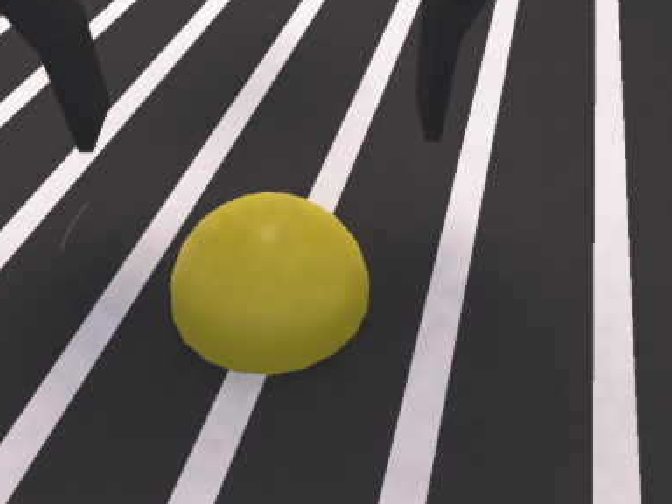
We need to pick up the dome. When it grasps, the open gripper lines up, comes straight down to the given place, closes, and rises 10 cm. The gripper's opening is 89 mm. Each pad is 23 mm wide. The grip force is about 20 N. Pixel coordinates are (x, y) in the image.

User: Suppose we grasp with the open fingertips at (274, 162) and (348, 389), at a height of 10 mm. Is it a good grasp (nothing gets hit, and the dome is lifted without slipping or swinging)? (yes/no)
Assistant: yes
